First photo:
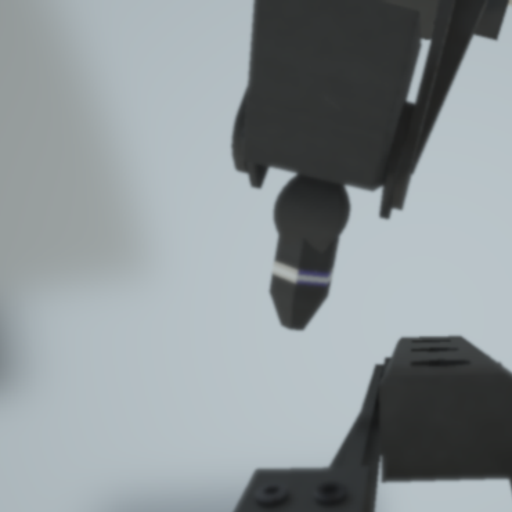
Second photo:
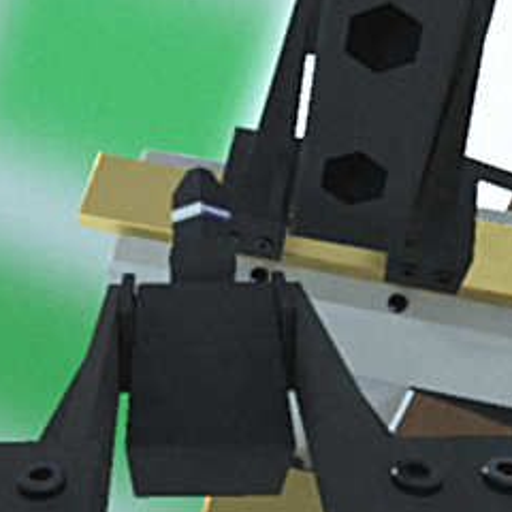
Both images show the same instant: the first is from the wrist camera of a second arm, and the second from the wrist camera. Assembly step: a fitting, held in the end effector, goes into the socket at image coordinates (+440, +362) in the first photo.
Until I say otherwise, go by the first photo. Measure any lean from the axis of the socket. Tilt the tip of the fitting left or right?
Right
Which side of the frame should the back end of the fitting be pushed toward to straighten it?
Left
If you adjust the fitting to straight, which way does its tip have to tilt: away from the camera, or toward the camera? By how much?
Toward the camera, 16 degrees
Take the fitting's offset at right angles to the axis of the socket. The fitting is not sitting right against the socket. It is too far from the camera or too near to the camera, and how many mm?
Too far from the camera, by 3.9 mm.
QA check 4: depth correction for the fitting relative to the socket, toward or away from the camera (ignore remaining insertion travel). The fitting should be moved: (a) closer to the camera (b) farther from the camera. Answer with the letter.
a
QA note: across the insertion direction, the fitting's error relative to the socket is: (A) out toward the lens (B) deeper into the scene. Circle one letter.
B
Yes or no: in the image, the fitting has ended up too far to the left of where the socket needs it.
Yes
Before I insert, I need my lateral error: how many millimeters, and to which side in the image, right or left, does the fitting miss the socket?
28.8 mm, left
